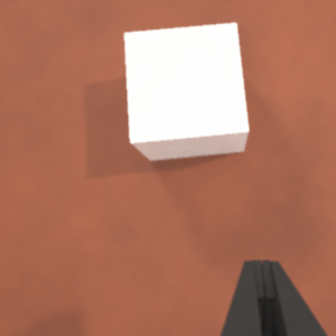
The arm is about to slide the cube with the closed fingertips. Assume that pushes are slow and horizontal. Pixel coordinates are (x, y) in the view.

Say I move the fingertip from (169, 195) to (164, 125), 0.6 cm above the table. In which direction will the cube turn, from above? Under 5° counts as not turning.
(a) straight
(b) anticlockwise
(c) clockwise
c
